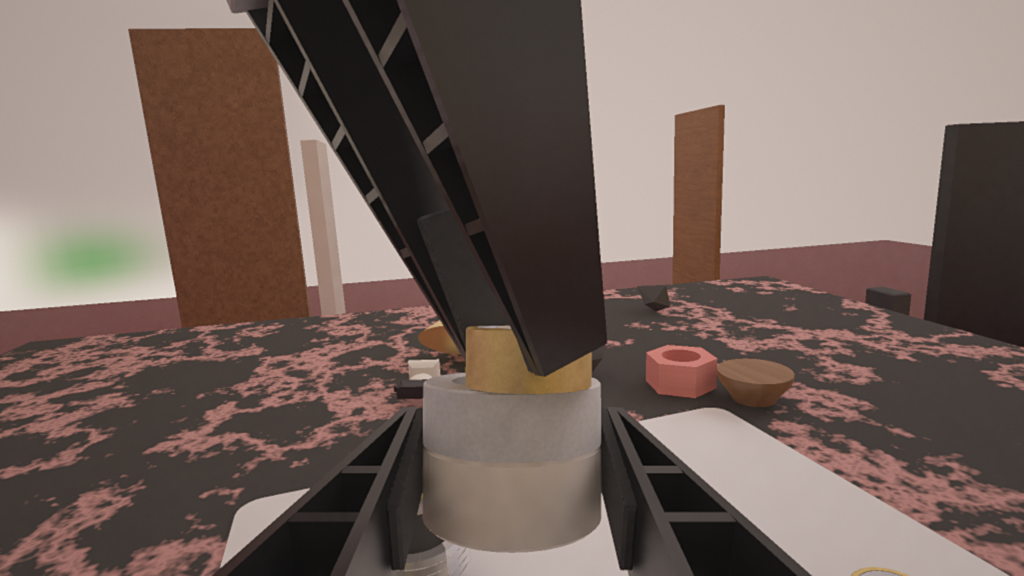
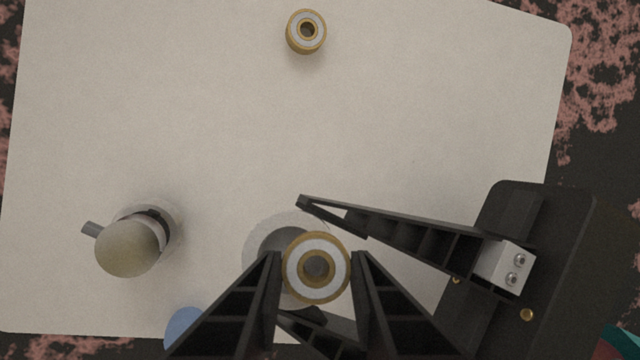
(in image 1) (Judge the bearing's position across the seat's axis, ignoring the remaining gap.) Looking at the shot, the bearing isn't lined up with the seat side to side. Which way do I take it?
Left
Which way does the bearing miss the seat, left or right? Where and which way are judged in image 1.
right
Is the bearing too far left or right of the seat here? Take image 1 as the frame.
right
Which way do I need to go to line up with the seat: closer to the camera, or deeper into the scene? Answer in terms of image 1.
Deeper into the scene.
